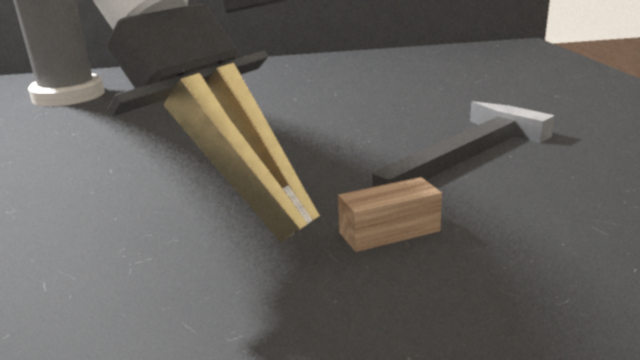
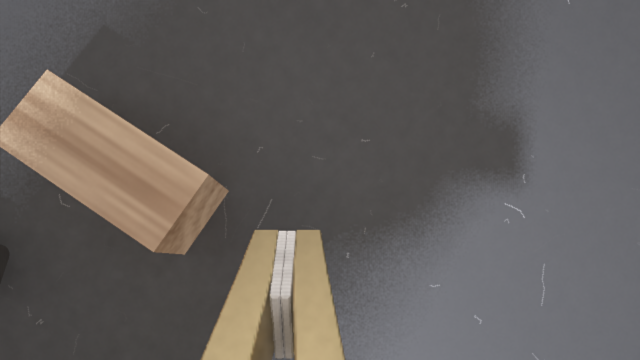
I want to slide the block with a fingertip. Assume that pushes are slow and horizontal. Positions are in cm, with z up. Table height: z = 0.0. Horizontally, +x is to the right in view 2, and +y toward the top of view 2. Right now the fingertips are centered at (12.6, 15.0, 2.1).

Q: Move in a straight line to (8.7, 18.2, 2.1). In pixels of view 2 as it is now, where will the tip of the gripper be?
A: (170, 159)

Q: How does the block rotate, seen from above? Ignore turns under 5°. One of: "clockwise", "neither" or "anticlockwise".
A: anticlockwise
